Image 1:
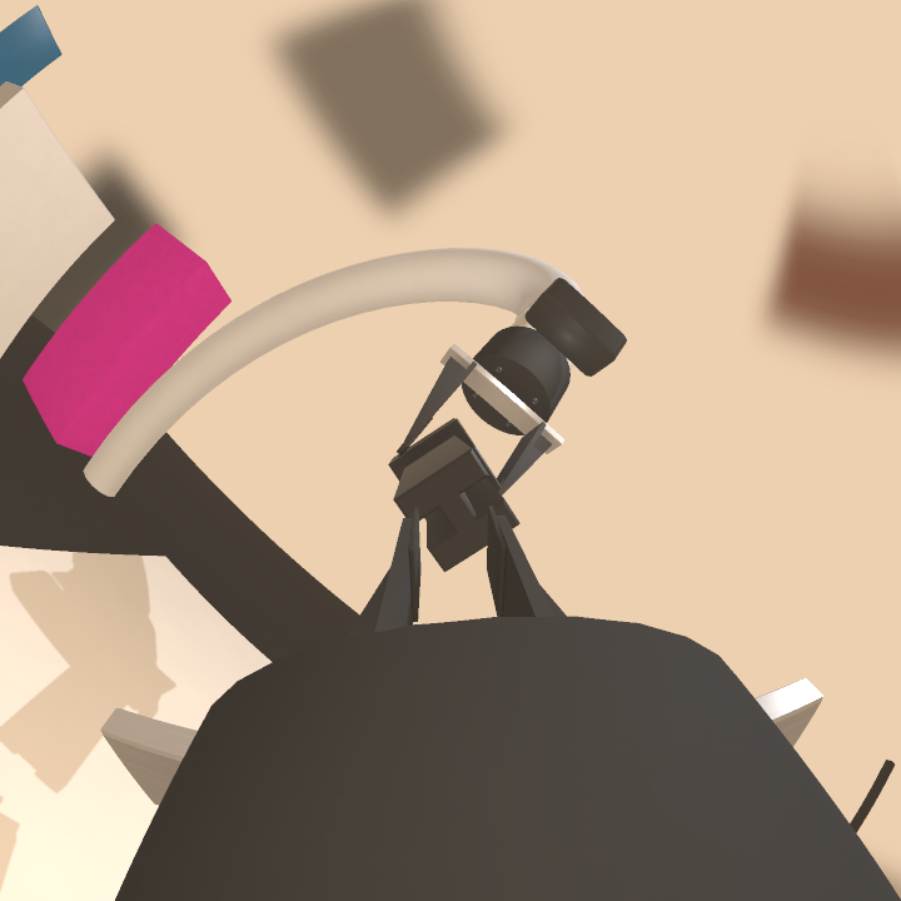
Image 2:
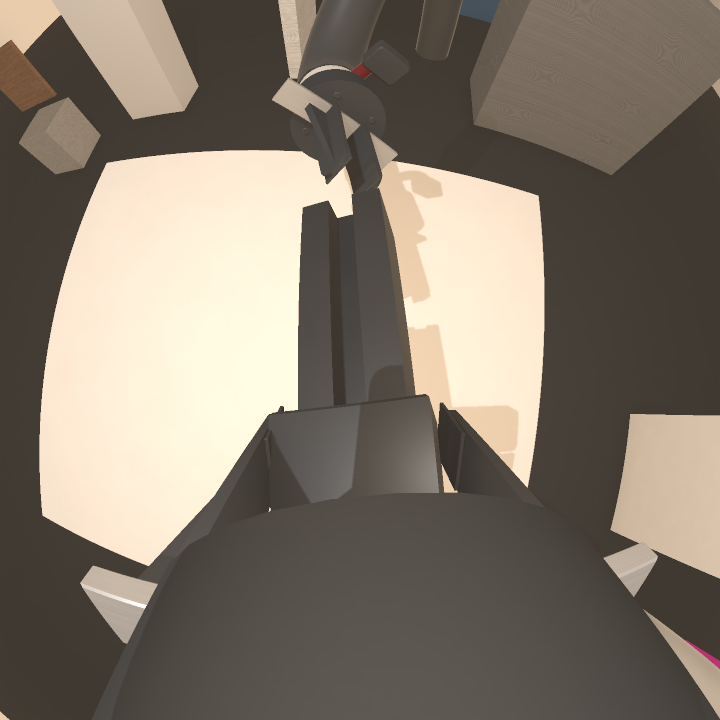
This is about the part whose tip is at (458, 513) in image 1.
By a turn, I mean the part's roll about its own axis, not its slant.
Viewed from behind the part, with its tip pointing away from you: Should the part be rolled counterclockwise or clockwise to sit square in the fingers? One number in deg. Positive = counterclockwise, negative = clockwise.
-16
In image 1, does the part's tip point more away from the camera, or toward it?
toward
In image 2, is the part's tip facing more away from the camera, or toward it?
away
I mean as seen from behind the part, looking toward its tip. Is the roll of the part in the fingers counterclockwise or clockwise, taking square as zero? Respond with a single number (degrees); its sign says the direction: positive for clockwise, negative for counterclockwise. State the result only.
-16
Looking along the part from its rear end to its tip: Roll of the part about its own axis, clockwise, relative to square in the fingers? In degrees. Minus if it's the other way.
-16
